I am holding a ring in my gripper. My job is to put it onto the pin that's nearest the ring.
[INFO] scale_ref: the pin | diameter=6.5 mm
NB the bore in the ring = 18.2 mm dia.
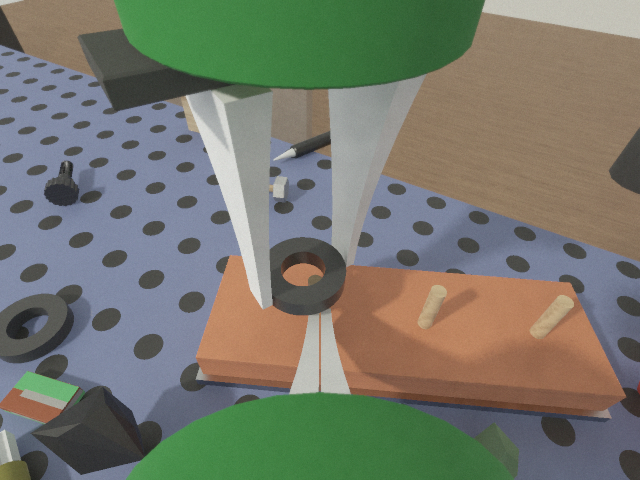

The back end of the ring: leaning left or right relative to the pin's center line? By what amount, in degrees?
0°
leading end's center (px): [303, 279]
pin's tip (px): [315, 280]
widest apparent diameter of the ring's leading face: 83 px
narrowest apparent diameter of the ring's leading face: 67 px
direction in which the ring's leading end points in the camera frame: [-0.03, 0.69, 0.72]
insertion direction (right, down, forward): [-0.03, 0.69, 0.72]
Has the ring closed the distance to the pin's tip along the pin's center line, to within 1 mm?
yes
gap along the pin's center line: 0 mm
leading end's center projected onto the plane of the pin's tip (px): [303, 280]
